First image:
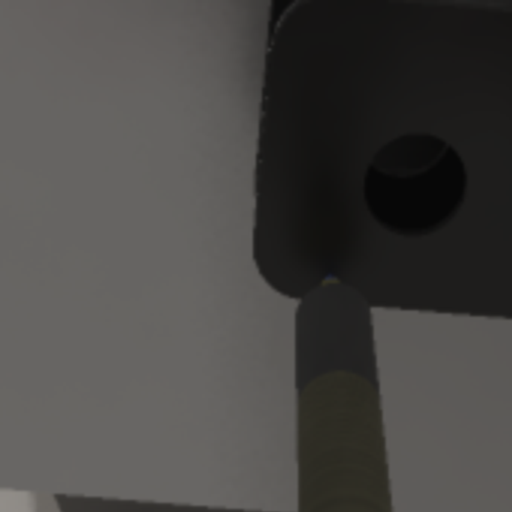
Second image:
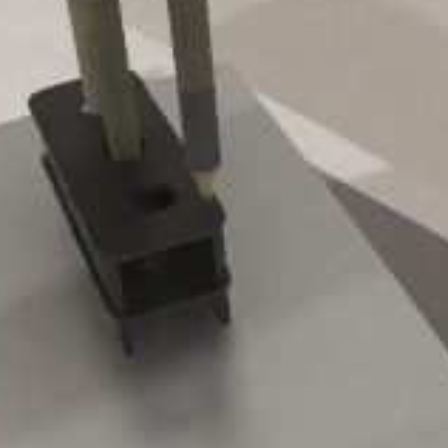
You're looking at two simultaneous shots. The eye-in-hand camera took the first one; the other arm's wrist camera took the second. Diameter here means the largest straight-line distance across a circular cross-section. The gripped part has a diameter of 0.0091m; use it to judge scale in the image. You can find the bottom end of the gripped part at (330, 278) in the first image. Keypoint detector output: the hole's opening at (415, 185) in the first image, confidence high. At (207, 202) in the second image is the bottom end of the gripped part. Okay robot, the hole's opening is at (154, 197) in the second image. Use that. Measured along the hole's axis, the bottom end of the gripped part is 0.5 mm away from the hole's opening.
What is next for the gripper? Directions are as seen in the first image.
Shift the gripped part 11.6 mm right and 9.6 mm towards the camera. Then push it straight in.
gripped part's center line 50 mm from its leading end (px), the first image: (341, 457)
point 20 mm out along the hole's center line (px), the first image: (425, 243)
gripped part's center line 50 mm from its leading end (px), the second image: (191, 42)
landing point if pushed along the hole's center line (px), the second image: (207, 203)
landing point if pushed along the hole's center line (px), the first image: (330, 277)
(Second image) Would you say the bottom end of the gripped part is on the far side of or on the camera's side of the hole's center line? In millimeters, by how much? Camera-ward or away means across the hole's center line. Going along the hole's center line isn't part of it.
camera's side, 5.4 mm
